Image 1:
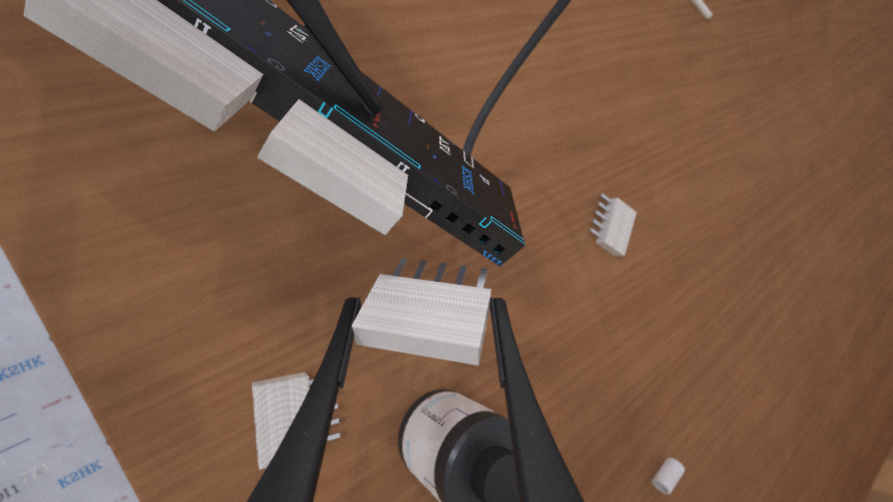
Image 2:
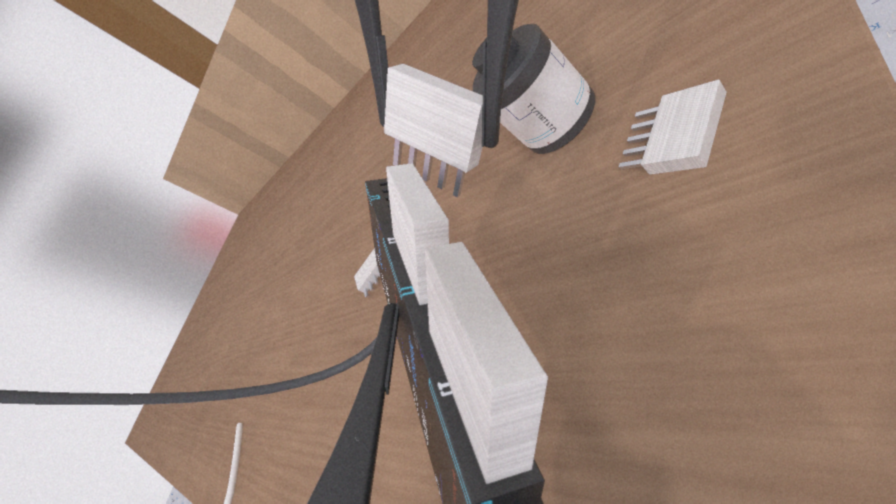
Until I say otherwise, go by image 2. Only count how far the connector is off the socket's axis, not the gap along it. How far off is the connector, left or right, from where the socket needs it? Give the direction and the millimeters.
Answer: 15.7 mm right
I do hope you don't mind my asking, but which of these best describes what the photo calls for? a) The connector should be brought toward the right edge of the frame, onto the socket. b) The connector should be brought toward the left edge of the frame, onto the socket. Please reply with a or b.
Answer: b
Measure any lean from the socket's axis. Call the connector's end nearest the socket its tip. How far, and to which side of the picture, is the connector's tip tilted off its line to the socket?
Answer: 9° to the left
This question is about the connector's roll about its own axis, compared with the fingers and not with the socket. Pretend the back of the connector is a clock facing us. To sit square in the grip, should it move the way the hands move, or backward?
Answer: It should move the way the hands move, 2°.
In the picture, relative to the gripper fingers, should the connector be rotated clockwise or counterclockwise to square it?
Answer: It should be rotated clockwise.
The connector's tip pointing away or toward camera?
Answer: away
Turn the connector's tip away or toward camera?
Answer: toward
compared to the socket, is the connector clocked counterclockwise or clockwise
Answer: counterclockwise
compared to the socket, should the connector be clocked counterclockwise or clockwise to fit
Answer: clockwise
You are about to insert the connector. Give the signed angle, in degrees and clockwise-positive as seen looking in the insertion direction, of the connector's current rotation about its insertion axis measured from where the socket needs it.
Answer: -40°
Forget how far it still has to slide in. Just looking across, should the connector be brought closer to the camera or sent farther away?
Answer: closer
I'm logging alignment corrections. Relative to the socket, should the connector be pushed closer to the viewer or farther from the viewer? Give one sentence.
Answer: It should be pushed closer to the viewer.
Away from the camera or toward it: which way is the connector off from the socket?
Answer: away
